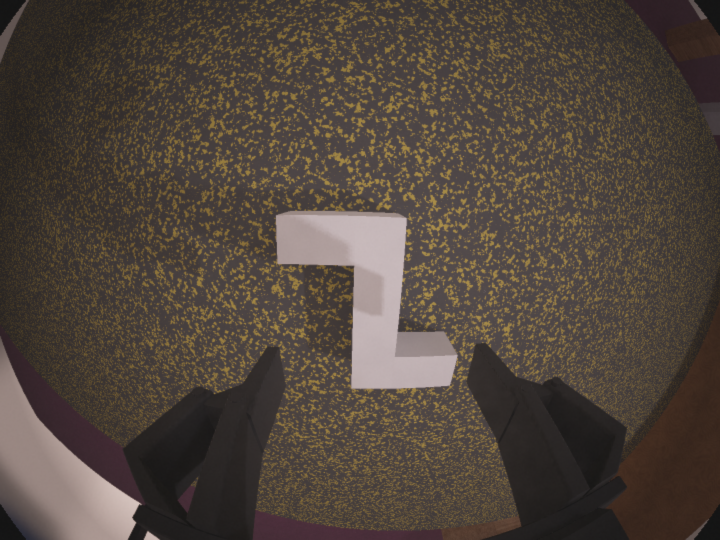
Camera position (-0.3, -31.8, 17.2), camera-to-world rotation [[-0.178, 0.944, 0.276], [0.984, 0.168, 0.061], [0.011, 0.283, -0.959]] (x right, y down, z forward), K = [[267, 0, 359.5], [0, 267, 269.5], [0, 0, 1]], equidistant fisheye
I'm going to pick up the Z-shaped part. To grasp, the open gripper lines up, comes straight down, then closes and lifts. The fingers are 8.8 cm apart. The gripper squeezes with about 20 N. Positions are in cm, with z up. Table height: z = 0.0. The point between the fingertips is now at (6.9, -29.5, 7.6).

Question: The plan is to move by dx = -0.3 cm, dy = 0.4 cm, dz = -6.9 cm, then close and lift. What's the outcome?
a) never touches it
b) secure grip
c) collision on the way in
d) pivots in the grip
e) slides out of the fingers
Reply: b
